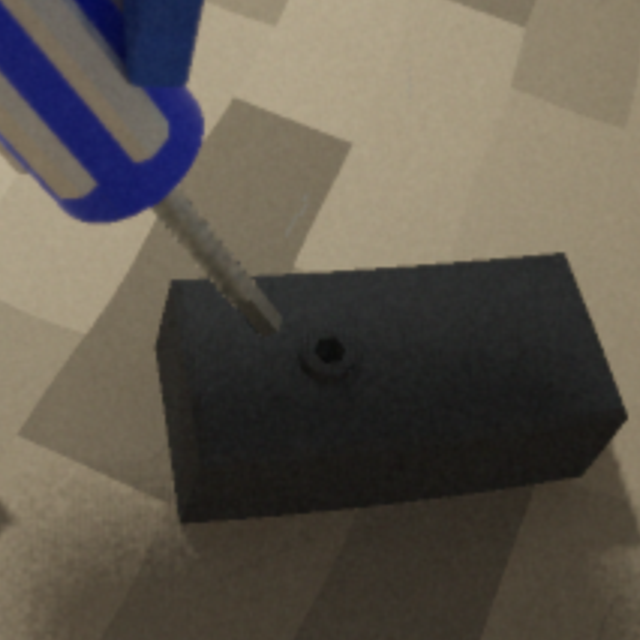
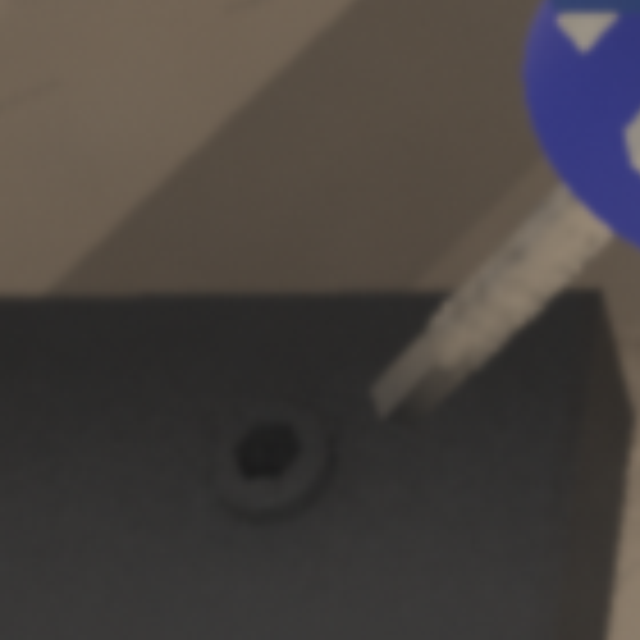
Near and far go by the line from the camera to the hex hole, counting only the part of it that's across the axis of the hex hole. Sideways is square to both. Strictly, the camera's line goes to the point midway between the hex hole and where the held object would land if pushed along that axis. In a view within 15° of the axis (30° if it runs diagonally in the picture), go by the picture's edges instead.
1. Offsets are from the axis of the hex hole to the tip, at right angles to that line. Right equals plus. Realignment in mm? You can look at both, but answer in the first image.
9.9 mm

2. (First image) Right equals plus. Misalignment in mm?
-9.9 mm

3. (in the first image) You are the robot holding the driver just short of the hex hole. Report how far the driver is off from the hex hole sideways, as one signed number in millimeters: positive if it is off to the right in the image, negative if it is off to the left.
-9.9 mm

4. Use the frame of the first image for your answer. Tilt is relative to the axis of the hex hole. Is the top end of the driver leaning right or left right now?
Left

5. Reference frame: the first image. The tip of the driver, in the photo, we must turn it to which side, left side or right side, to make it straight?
left
